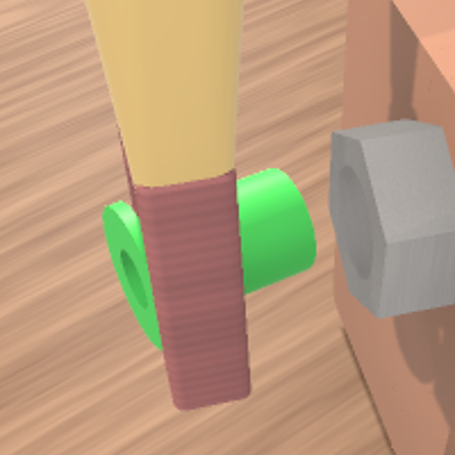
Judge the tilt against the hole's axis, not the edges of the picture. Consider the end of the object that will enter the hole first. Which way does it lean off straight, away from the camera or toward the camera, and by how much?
Away from the camera, 12°

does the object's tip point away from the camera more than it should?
yes

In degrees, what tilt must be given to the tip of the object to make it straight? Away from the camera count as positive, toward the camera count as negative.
-12°

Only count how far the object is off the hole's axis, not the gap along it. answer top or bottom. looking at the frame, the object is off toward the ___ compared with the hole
top

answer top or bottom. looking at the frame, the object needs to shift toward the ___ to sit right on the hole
bottom

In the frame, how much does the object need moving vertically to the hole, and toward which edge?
2.3 mm, toward the bottom edge

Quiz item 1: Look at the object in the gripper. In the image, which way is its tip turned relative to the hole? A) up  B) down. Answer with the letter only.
A

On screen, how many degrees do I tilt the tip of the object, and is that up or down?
10°, down

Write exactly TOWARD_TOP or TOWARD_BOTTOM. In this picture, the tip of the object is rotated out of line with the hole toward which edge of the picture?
TOWARD_TOP

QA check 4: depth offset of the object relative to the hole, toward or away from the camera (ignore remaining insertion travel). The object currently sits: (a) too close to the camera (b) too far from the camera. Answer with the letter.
a

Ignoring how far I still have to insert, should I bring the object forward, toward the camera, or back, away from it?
I should bring it back.
